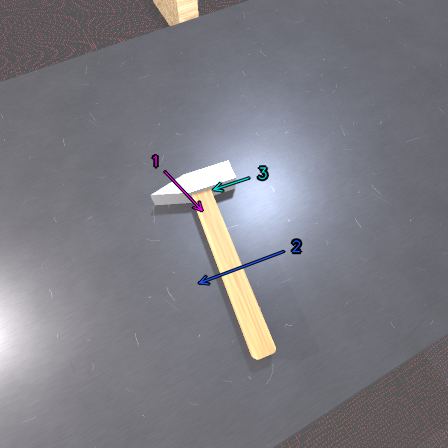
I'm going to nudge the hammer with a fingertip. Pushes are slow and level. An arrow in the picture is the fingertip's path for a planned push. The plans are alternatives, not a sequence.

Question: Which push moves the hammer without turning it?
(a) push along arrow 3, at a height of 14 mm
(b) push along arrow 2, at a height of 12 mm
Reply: (a)

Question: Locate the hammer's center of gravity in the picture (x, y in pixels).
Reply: (203, 192)
